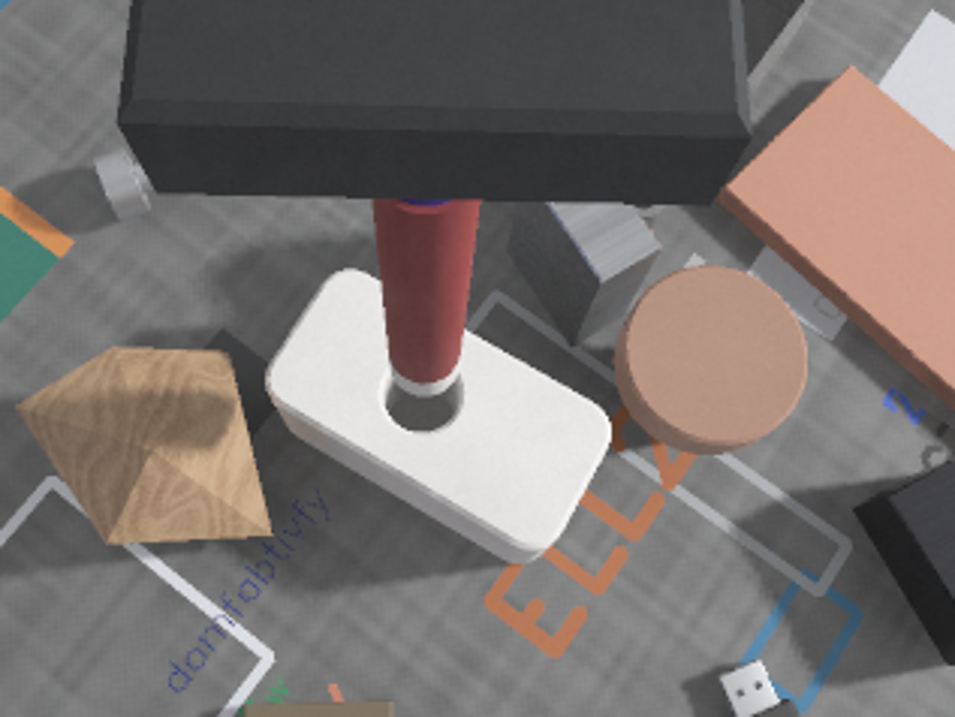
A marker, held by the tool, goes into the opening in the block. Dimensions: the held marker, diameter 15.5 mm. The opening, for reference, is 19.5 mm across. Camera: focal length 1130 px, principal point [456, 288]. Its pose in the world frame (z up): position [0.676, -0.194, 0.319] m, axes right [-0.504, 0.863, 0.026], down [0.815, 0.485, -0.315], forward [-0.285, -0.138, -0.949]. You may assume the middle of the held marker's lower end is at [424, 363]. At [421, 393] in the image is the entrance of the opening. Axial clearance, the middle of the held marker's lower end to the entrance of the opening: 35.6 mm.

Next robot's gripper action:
Move the marker 1.4 mm up in the image. Then guide it straight in.

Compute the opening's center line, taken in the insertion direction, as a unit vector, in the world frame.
[0.00, 0.00, -1.00]

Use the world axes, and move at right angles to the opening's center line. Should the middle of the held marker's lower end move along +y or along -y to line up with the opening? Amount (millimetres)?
-y, 1.4 mm

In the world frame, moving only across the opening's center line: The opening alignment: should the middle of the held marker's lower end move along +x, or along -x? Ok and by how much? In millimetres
-x, 0.8 mm

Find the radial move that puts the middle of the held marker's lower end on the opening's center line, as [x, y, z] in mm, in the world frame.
[-0.8, -1.4, 0.0]

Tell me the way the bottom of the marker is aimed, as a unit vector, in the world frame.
[0.00, 0.00, -1.00]

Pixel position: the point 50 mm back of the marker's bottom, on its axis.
[425, 292]

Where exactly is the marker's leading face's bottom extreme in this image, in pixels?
[424, 392]

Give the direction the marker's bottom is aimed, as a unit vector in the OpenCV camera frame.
[-0.03, 0.32, 0.95]

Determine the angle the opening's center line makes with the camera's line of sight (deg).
13°

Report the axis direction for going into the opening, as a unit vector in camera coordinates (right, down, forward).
[-0.03, 0.32, 0.95]

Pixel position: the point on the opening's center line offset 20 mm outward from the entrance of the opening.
[421, 374]

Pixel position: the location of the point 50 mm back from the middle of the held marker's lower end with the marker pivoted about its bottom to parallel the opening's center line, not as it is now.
[424, 292]

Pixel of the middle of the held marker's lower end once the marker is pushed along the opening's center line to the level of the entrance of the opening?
[424, 399]
